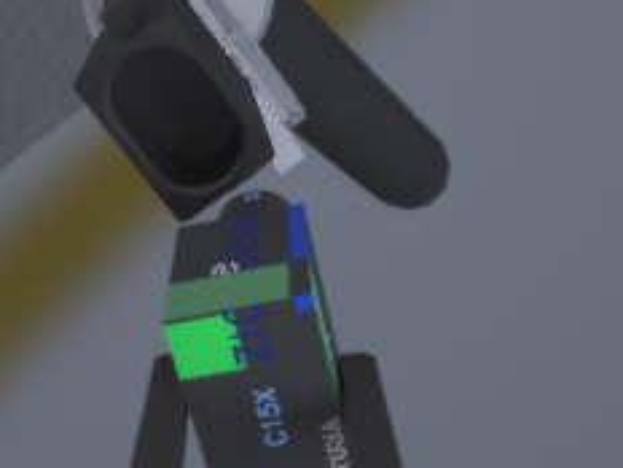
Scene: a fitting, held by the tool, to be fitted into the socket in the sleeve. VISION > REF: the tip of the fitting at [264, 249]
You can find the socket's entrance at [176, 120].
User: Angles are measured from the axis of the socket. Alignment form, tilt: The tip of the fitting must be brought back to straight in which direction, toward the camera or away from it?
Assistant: The tip must be brought back 8° away from the camera.

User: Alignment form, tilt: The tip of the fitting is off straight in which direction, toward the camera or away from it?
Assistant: The tip is off straight by 8° toward the camera.

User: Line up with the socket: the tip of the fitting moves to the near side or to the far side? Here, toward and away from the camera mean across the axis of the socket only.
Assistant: near side

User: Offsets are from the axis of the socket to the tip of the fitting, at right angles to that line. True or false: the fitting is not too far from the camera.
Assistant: False

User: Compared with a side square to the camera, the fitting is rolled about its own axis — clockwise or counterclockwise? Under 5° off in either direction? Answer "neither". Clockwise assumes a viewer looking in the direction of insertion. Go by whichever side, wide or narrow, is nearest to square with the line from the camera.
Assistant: counterclockwise

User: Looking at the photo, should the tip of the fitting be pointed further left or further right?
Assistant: It should be pointed further left.

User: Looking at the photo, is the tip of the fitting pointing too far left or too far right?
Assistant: It's pointing too far right.

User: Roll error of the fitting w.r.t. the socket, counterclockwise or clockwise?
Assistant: clockwise

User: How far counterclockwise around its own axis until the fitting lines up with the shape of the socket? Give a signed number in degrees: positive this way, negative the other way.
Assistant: 23

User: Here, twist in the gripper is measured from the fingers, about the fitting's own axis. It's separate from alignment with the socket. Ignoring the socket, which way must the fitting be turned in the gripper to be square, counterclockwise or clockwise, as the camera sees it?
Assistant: It must be turned clockwise in the gripper.

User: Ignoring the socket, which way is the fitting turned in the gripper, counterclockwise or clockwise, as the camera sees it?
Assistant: It's turned counterclockwise in the gripper.

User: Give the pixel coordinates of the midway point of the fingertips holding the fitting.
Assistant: [265, 366]

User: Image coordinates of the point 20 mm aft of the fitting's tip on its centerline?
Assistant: [265, 324]

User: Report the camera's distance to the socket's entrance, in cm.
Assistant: 15.0 cm

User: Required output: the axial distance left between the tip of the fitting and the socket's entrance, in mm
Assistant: 2.2

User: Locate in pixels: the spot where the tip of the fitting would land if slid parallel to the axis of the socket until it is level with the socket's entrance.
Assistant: [263, 244]

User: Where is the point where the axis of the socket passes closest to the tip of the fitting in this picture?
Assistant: [175, 123]

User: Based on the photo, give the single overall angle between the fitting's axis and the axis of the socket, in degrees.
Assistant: 11
